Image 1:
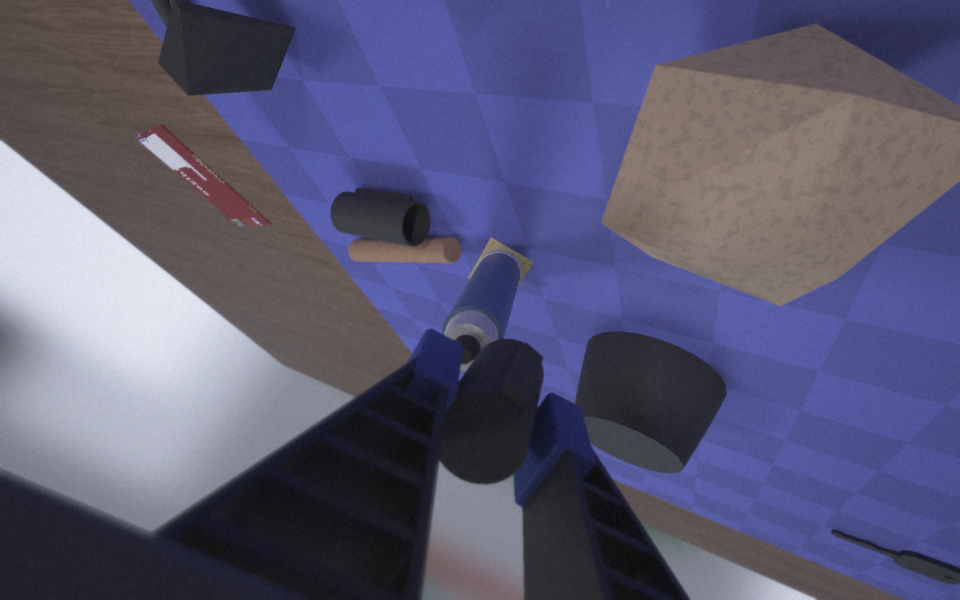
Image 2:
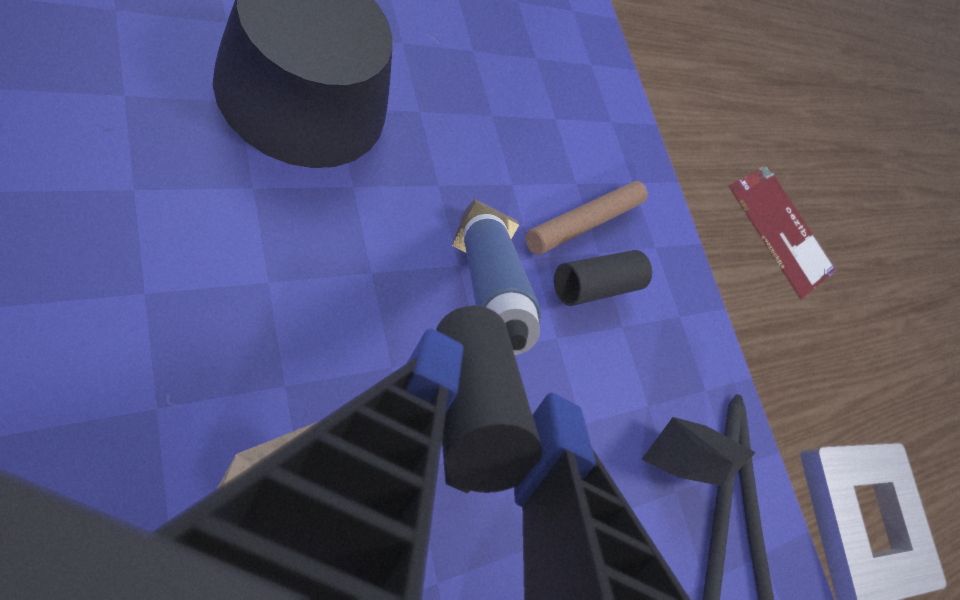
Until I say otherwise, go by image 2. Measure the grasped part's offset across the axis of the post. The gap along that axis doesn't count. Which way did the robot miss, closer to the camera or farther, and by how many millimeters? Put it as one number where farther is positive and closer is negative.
-5.3 mm

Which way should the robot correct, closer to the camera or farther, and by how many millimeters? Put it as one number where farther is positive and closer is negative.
+5.3 mm

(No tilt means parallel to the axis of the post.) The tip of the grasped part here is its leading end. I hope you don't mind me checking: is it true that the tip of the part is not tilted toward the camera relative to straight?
No

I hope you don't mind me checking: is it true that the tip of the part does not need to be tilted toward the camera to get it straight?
Yes

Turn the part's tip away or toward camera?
away

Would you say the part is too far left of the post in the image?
Yes

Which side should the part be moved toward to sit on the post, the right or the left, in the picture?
right

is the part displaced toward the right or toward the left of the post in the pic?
toward the left
